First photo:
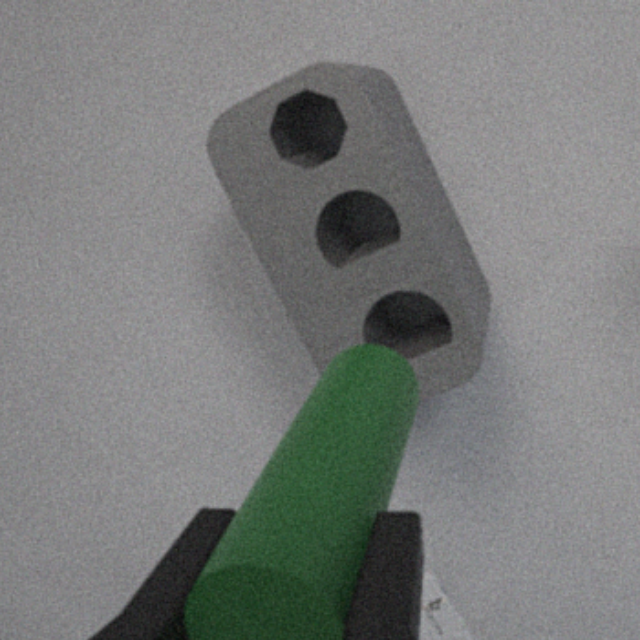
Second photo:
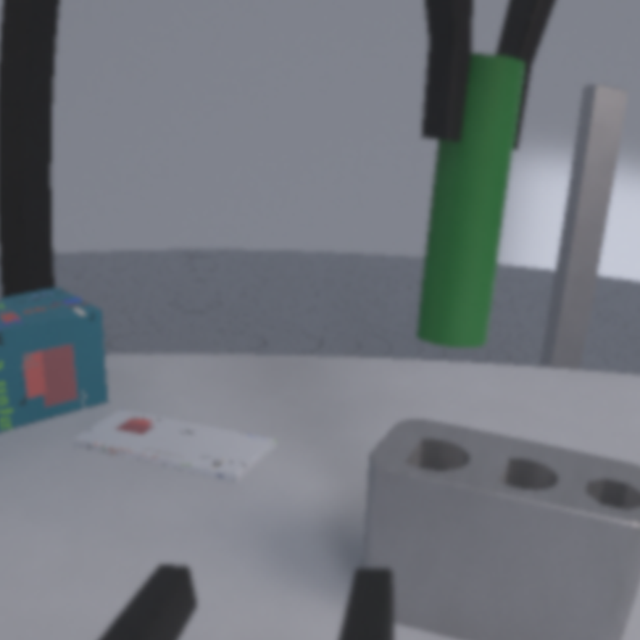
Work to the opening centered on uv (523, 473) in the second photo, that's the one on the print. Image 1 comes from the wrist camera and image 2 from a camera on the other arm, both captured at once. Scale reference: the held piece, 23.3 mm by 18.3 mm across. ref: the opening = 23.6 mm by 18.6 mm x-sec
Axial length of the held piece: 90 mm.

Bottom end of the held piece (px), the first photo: (370, 391)
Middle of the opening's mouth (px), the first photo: (357, 233)
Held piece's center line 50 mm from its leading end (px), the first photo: (323, 495)
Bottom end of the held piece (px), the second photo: (450, 337)
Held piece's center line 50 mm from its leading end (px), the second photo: (469, 183)
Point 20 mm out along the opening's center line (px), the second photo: (533, 418)
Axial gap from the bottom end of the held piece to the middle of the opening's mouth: 40.7 mm
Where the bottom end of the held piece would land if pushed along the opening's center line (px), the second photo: (437, 450)
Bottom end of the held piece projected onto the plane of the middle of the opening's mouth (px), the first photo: (395, 338)
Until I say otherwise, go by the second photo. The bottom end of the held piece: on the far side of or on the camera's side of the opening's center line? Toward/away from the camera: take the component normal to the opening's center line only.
Far side
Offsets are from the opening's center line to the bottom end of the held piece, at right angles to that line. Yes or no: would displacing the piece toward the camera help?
Yes
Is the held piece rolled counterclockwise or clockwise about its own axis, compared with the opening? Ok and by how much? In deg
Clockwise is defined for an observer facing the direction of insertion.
Clockwise, 23°
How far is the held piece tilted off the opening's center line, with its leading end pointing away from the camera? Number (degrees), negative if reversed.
0
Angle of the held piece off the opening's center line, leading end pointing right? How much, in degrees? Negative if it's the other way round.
0
